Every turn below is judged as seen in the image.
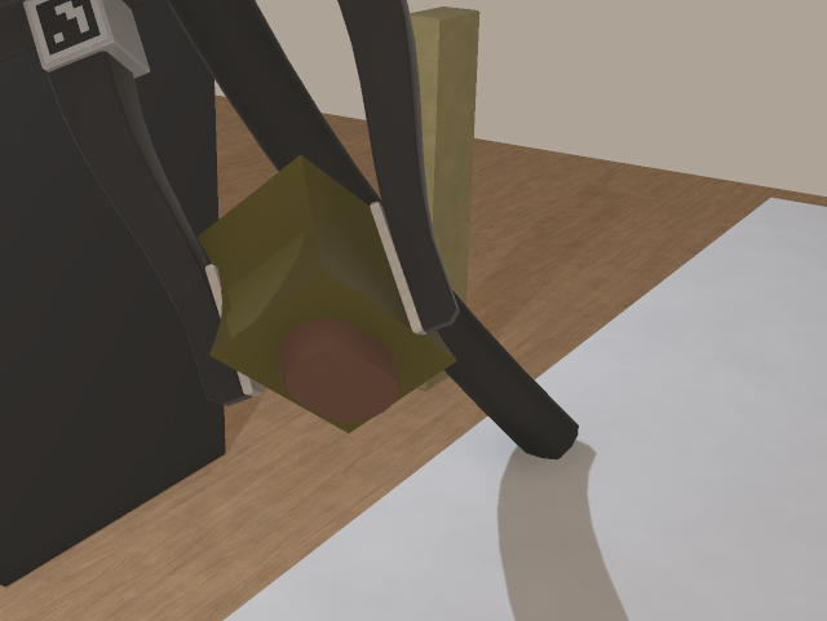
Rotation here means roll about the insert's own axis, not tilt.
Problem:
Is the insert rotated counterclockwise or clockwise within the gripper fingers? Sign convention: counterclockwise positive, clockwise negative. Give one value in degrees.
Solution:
21

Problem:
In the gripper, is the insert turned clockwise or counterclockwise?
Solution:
Counterclockwise
